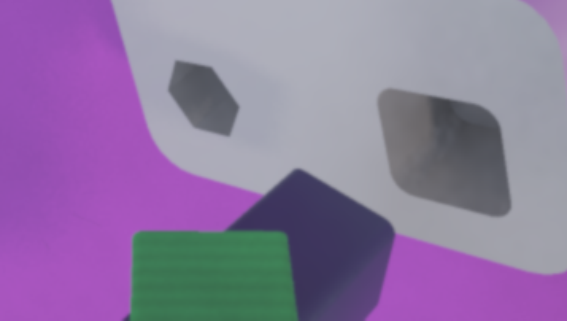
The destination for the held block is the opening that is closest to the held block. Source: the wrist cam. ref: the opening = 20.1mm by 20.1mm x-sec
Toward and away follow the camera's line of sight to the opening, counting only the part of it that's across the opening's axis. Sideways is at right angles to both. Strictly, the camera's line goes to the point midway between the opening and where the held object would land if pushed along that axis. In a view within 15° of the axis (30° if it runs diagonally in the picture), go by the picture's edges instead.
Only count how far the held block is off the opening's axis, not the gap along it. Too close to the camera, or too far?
Too far.
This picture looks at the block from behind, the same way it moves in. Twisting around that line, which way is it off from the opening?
Clockwise.
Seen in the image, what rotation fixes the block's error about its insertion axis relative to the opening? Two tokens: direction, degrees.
anticlockwise 19
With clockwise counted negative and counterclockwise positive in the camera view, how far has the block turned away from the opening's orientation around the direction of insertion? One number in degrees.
-19°
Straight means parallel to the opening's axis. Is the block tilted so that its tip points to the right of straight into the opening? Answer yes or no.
yes
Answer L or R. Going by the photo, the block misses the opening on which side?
L
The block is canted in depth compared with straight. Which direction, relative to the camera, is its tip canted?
Away from the camera
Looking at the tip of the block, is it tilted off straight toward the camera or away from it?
Away
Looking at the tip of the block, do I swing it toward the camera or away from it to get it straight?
Toward
